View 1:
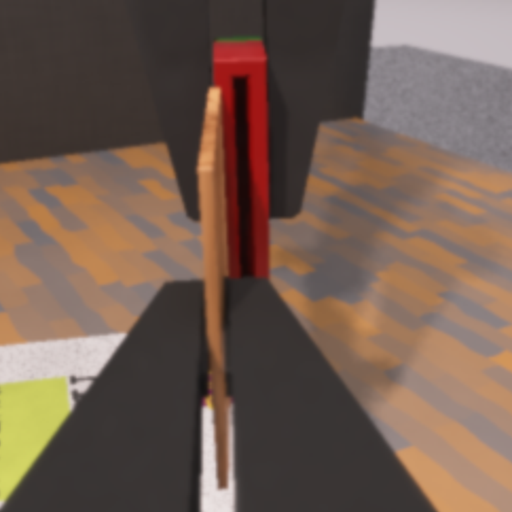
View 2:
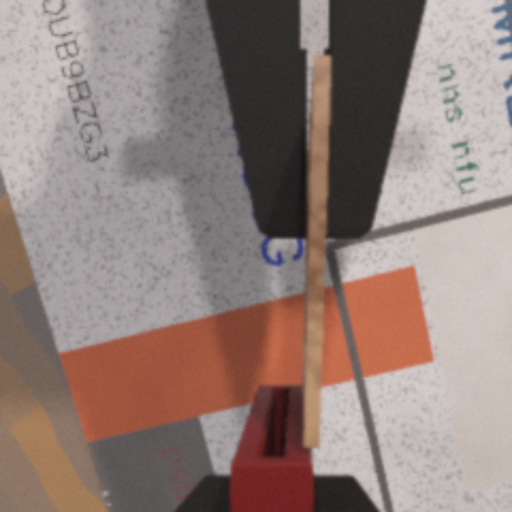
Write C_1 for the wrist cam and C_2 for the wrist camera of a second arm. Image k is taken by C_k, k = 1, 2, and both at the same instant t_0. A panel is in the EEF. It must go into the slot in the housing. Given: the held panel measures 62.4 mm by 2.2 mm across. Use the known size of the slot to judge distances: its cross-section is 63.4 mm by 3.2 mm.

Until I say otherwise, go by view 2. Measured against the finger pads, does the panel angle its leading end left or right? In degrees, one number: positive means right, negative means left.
-1

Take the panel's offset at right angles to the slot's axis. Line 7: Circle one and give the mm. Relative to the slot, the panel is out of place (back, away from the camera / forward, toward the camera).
Back, away from the camera, 1.1 mm

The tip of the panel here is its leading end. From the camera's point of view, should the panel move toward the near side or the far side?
Toward the near side.

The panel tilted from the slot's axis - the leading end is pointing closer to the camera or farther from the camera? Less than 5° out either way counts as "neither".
neither

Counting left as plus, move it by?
5.4 mm

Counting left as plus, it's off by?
-5.4 mm

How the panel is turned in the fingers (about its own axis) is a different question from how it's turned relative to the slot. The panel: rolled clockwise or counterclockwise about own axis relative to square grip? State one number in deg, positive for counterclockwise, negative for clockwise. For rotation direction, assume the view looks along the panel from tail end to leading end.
0
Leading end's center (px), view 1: [221, 225]
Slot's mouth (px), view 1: [244, 218]
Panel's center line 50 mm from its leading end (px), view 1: [215, 345]
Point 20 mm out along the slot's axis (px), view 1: [247, 256]
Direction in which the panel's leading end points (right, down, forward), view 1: [-0.02, -0.43, 0.90]
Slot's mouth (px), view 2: [278, 414]
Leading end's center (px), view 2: [308, 410]
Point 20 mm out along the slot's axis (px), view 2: [277, 300]
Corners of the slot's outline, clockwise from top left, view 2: [274, 387], [289, 387], [284, 456], [261, 456]
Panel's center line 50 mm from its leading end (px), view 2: [316, 112]
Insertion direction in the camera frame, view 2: [0.00, 0.97, 0.23]
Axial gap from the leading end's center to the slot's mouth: 0.0004 m
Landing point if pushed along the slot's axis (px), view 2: [308, 413]
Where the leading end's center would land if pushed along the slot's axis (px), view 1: [221, 224]
